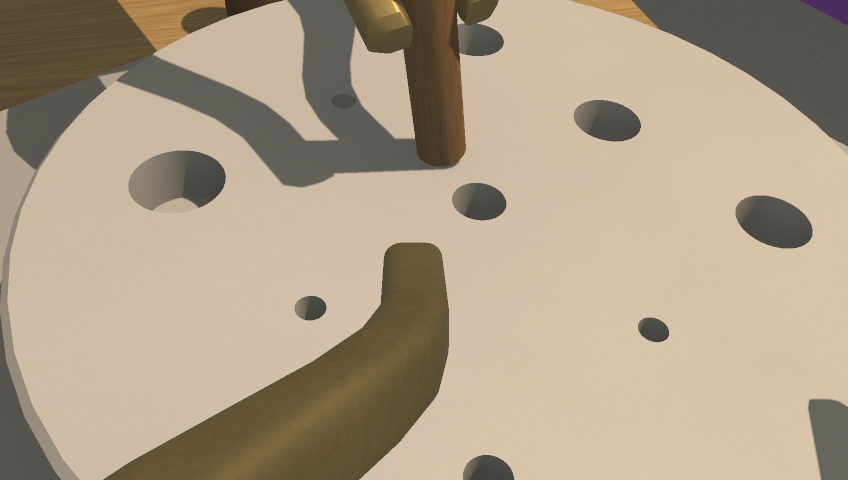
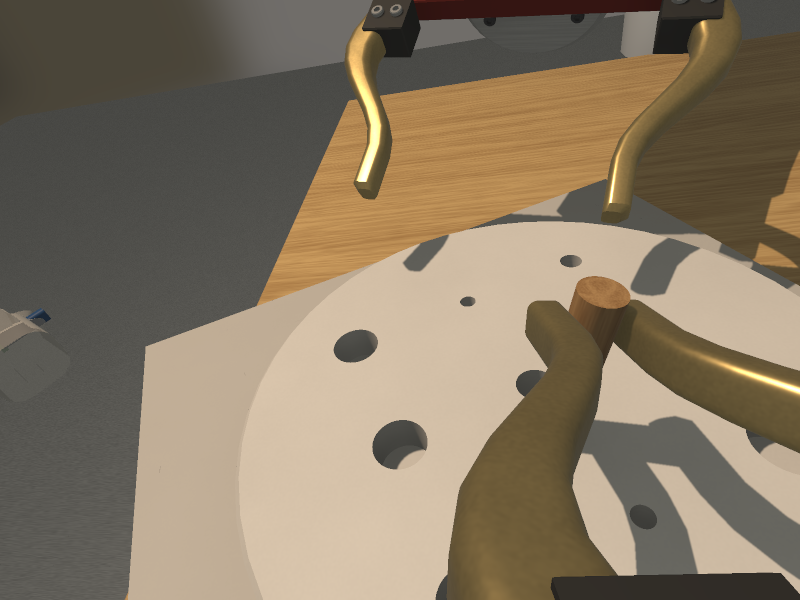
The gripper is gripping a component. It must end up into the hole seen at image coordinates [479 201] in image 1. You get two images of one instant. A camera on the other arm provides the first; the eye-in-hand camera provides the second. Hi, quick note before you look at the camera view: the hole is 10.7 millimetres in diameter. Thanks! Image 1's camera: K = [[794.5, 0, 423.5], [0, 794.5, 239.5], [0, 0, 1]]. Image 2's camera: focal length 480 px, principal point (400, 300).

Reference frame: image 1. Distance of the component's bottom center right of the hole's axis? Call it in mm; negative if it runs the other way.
-8.9
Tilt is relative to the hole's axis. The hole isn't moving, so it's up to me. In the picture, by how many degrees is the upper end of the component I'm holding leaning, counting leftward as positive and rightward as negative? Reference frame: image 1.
8.5°
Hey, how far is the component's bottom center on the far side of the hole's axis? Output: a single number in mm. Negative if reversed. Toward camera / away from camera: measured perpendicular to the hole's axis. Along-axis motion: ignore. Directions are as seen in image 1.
12.9
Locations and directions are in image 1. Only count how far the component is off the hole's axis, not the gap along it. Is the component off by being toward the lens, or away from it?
Away from the lens, 12.9 mm.
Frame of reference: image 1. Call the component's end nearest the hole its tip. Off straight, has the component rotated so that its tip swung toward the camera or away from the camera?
Away from the camera
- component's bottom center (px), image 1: (441, 148)
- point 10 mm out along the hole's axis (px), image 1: (485, 161)
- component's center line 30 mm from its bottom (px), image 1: (428, 25)
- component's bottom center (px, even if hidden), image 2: (554, 428)
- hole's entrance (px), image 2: (535, 384)
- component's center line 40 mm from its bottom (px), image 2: (596, 308)
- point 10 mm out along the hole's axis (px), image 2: (535, 360)
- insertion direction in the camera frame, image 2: [0.17, 0.75, 0.64]
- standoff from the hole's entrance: 1.3 mm
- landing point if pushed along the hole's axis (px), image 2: (554, 431)
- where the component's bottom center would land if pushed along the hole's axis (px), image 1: (440, 153)
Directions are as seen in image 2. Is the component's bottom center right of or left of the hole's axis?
right
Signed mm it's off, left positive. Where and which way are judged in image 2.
-5.2 mm
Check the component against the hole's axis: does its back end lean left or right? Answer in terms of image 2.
right
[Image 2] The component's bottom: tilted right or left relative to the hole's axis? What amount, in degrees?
left, 9.7°
